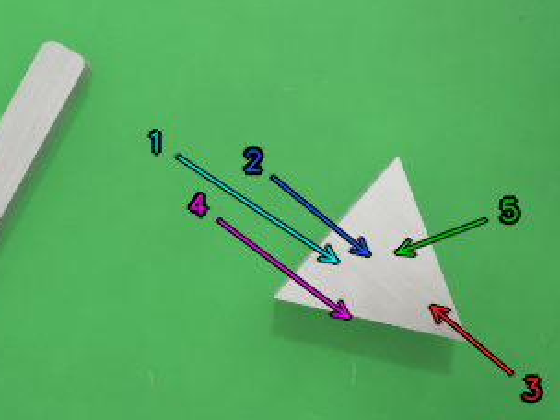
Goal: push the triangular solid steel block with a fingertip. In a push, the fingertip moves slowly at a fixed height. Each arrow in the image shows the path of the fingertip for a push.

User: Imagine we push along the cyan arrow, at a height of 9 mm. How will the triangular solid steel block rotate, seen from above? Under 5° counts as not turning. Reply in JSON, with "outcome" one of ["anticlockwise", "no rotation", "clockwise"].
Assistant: {"outcome": "anticlockwise"}
